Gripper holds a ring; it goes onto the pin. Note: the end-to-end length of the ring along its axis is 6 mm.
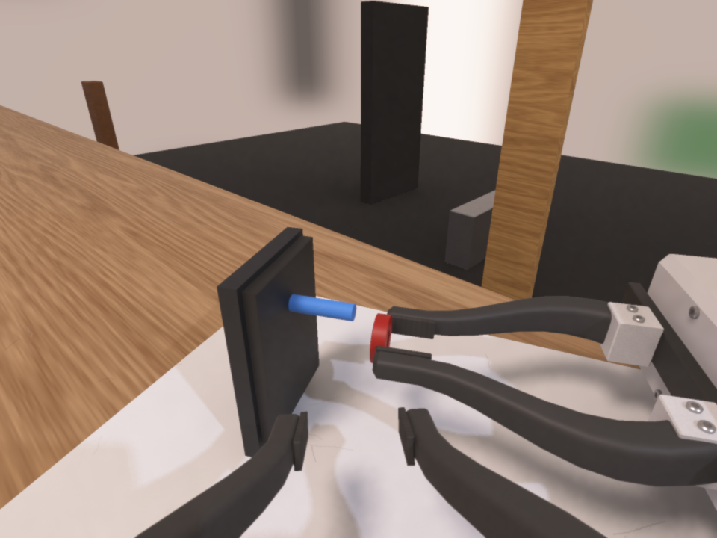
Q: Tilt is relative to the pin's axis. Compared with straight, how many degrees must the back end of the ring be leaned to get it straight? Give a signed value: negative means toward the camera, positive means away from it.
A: -4°

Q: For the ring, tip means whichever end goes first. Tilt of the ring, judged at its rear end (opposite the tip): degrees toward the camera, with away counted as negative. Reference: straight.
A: -4°

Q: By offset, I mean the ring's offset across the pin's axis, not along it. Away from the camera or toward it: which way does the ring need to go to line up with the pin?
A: toward

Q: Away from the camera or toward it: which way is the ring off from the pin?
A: away

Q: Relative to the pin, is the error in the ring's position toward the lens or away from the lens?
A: Away from the lens

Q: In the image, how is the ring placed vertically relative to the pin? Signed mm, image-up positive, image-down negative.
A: -8.7 mm

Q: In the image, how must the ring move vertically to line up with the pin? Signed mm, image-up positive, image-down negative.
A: +8.7 mm
